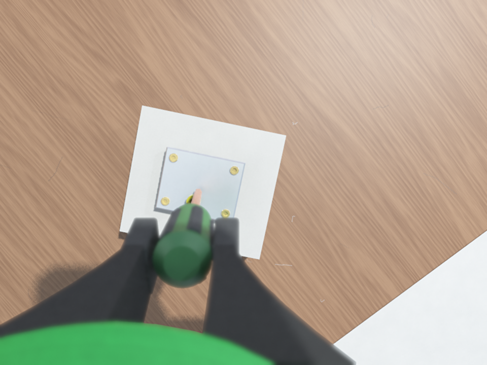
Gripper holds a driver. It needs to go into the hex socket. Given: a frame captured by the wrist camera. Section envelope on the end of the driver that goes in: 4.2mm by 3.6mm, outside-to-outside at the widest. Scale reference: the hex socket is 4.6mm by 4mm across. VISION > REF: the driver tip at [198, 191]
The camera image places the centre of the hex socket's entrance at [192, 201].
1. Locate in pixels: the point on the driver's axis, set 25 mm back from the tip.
[196, 198]

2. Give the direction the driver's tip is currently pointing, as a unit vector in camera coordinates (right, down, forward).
[-0.08, -0.11, 0.99]

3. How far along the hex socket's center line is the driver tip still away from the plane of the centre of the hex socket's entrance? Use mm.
Unclear from nearly end-on: probably 0 to 15 mm. A side view would settle it.

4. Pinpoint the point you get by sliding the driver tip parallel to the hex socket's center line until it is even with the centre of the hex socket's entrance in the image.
[198, 191]

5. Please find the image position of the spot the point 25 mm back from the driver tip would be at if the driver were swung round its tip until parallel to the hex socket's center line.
[192, 197]

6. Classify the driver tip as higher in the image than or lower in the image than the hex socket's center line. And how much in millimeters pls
higher, 6.0 mm

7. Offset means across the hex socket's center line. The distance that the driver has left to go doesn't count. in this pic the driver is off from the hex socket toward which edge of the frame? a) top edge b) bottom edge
a

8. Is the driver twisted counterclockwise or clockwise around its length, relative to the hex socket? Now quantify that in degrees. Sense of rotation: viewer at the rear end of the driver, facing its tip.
Hard to tell from this view: probably between 6 degrees clockwise and 27 degrees counterclockwise. I'd look again from closer, or from another side.

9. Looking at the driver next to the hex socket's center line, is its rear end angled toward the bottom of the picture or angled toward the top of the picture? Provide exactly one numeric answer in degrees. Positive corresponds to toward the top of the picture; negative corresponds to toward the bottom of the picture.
-1

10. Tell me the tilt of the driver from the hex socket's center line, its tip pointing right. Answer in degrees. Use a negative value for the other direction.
-5
